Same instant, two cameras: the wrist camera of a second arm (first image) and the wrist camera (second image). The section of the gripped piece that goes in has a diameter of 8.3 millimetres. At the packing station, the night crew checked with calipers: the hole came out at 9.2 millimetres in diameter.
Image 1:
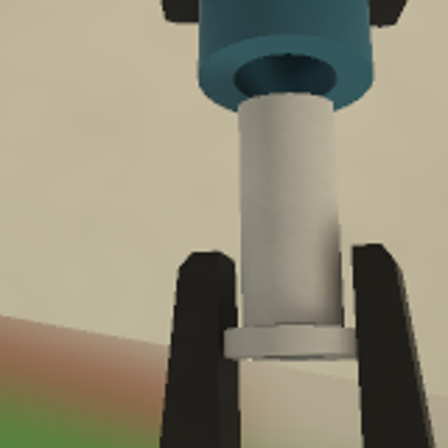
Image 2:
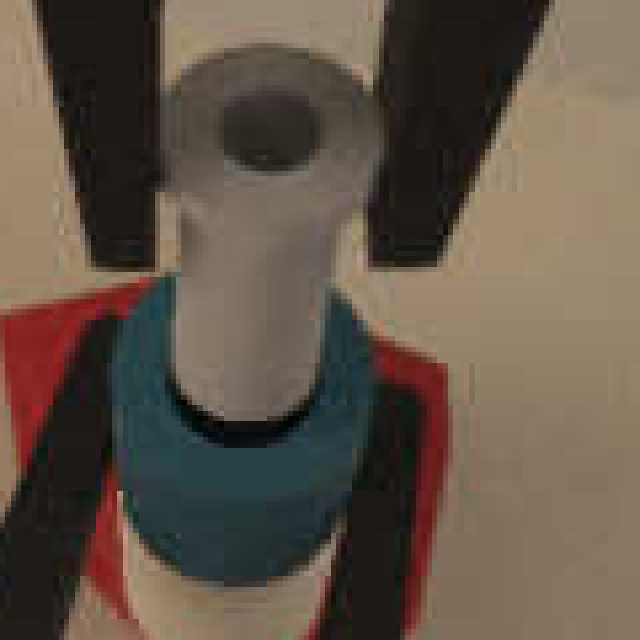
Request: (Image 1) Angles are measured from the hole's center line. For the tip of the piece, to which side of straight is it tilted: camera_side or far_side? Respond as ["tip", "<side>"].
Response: ["tip", "camera_side"]
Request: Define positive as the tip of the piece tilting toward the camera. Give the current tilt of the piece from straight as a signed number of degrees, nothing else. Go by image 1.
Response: 11
